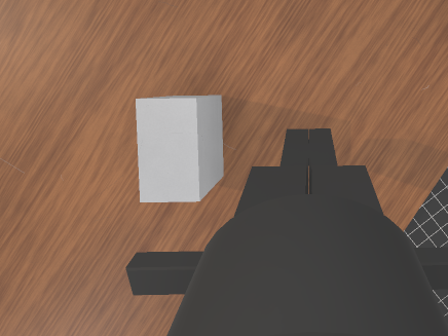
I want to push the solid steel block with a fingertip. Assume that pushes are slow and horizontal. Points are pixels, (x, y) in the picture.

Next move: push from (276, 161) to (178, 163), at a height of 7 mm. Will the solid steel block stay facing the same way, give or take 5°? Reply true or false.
false
